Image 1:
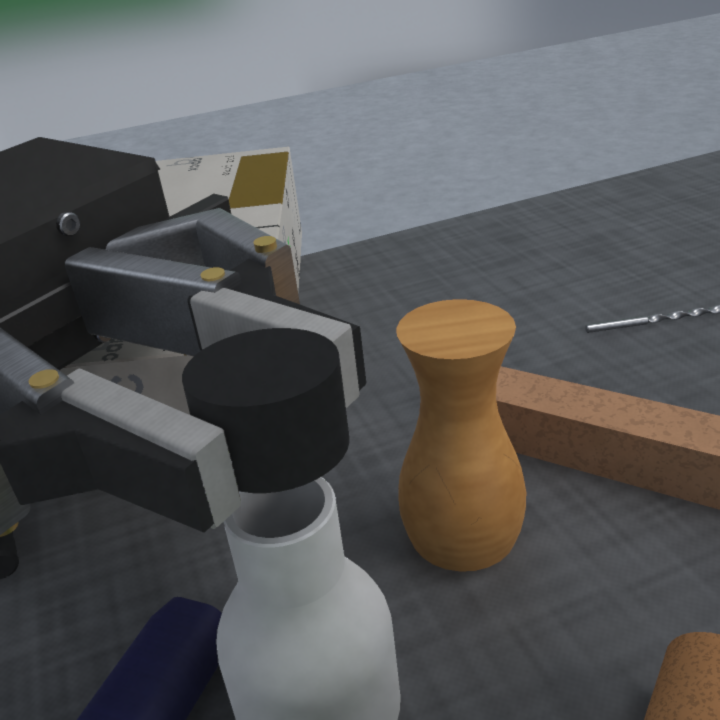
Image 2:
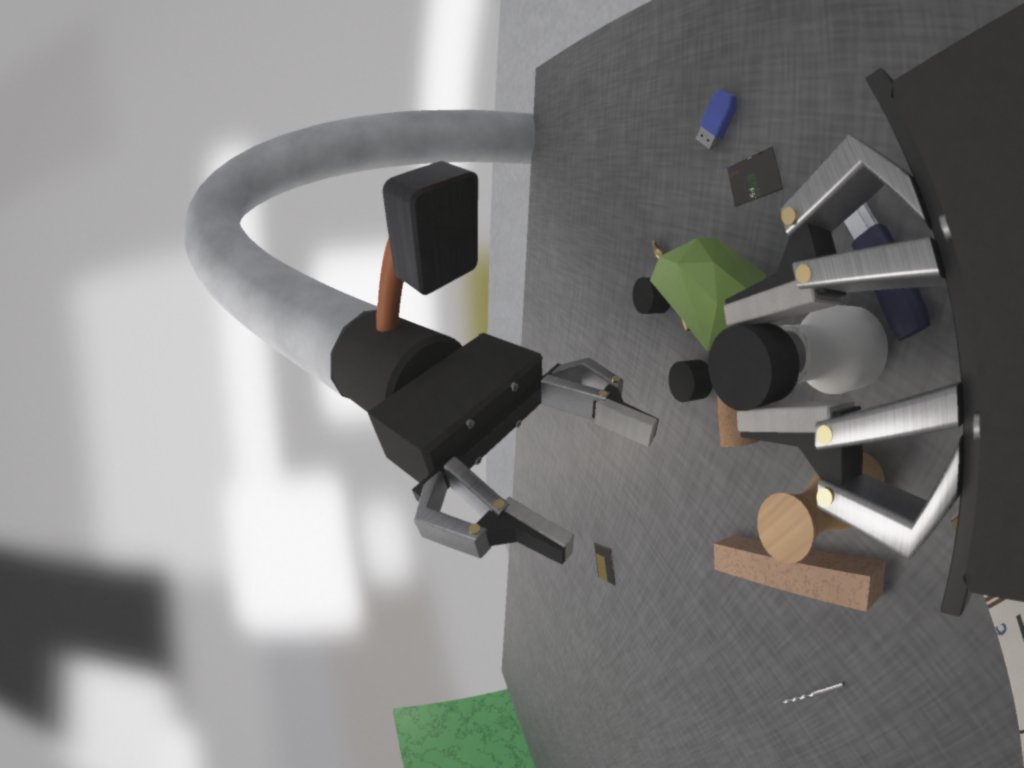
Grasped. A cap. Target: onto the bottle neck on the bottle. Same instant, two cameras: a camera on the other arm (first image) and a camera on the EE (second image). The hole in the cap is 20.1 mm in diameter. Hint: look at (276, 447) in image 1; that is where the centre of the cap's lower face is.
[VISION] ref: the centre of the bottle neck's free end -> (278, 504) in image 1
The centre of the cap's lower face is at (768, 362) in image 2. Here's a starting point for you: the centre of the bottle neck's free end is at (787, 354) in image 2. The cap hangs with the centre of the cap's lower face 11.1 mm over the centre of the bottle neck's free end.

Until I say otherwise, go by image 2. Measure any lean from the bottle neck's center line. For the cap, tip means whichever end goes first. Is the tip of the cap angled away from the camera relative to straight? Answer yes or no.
yes
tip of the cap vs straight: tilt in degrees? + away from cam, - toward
+1.9°
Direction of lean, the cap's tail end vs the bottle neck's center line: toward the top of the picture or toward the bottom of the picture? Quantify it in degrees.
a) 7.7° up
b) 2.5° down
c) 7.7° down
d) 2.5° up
b
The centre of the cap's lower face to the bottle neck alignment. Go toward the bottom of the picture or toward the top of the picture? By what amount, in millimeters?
1.8 mm up
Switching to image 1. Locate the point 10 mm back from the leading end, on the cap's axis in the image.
(266, 395)
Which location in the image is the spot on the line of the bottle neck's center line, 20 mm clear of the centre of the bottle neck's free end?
(259, 408)
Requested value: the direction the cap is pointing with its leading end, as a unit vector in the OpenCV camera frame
[0.09, 0.87, 0.48]
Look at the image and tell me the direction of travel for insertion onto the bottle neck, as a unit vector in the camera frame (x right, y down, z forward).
[0.10, 0.84, 0.53]
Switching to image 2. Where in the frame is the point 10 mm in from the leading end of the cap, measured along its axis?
(749, 366)
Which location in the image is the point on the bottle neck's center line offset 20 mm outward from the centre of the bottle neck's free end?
(750, 358)
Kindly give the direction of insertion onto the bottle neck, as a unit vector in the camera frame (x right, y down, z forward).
[0.96, -0.10, 0.27]
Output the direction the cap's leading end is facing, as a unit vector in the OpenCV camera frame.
[0.94, -0.14, 0.30]
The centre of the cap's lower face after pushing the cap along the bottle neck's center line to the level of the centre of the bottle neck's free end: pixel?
(787, 360)
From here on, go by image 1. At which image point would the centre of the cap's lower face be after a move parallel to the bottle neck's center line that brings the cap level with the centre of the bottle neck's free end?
(286, 497)
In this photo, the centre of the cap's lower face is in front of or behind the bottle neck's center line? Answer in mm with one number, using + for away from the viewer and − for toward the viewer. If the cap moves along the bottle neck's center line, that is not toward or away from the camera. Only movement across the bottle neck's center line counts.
1.1
